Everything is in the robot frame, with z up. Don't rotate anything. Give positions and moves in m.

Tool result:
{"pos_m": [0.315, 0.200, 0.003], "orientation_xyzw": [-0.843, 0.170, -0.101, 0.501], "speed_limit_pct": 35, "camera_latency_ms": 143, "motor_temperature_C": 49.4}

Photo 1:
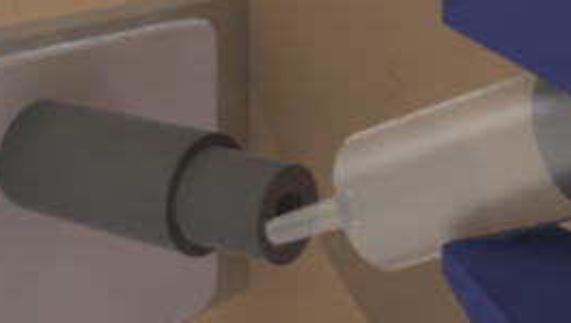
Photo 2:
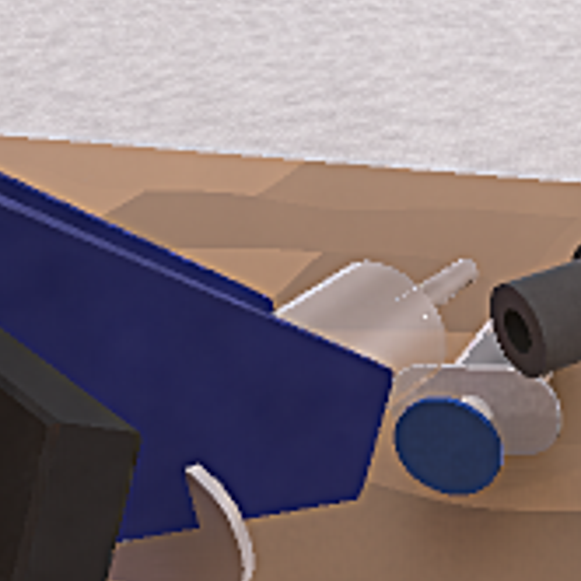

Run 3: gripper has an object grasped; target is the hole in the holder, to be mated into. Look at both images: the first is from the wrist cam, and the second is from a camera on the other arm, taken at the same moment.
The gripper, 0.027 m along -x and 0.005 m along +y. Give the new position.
[0.288, 0.205, 0.003]
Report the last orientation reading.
[-0.843, 0.170, -0.101, 0.501]
